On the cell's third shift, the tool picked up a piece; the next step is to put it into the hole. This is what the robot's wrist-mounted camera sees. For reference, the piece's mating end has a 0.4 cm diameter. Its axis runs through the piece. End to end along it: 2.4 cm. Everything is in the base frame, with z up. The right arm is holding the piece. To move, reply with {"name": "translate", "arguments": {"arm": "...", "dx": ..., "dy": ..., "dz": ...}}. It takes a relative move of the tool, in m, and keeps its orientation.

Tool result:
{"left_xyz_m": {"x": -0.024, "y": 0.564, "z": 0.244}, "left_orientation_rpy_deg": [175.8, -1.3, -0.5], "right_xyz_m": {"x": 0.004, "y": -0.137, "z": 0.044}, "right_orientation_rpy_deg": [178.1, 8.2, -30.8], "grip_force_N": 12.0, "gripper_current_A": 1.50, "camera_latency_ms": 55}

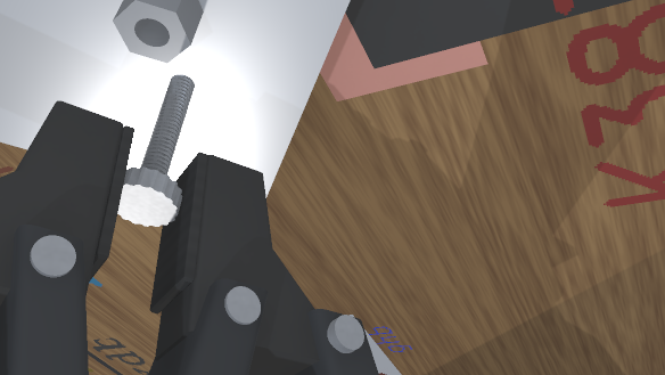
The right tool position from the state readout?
{"x": 0.004, "y": -0.137, "z": 0.044}

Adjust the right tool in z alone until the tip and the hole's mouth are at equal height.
{"name": "translate", "arguments": {"arm": "right", "dx": 0.000, "dy": 0.000, "dz": -0.002}}

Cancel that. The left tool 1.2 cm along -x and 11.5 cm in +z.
{"name": "translate", "arguments": {"arm": "left", "dx": -0.012, "dy": 0.000, "dz": 0.115}}
